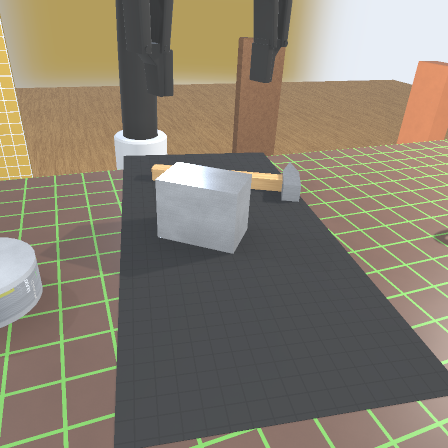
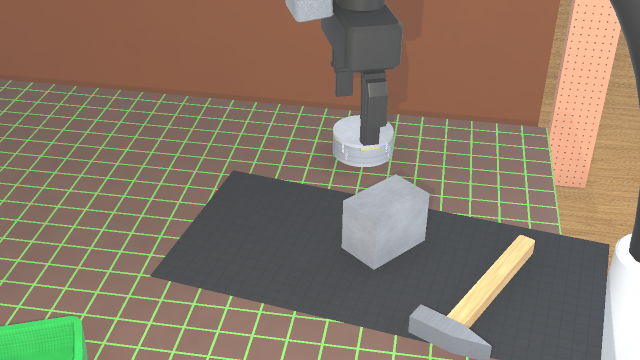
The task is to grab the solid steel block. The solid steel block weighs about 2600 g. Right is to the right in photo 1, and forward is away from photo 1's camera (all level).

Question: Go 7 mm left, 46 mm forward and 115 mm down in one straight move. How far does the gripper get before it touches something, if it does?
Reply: All the way
